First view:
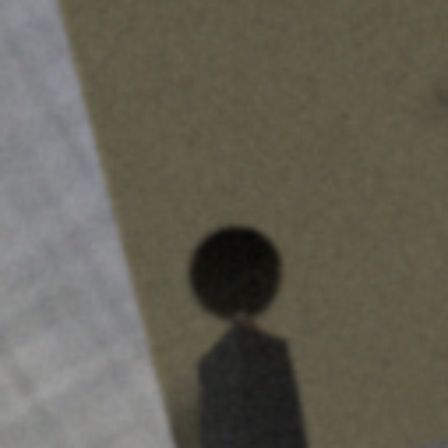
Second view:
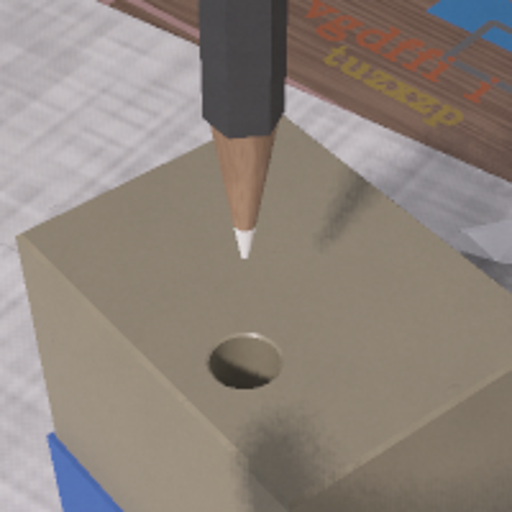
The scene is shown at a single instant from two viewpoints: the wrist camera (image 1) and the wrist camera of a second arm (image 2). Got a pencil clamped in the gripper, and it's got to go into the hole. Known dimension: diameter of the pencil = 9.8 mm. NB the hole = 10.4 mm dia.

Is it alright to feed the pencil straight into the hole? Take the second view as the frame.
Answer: Yes. It's lined up and straight, so guide it straight in.
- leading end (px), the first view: (242, 318)
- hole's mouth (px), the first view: (237, 273)
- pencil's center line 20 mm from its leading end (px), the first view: (247, 369)
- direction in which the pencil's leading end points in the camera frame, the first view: [0.00, -0.39, 0.92]
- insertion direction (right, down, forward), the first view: [0.00, -0.39, 0.92]
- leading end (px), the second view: (244, 256)
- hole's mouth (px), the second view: (245, 360)
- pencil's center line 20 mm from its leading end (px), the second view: (244, 128)
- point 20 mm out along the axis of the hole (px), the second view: (243, 255)
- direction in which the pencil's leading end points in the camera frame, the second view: [-0.01, 0.58, 0.82]
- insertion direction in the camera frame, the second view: [-0.01, 0.58, 0.82]
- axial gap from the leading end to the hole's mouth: 20 mm
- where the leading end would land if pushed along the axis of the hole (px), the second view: (246, 361)
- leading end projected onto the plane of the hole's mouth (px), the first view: (237, 274)
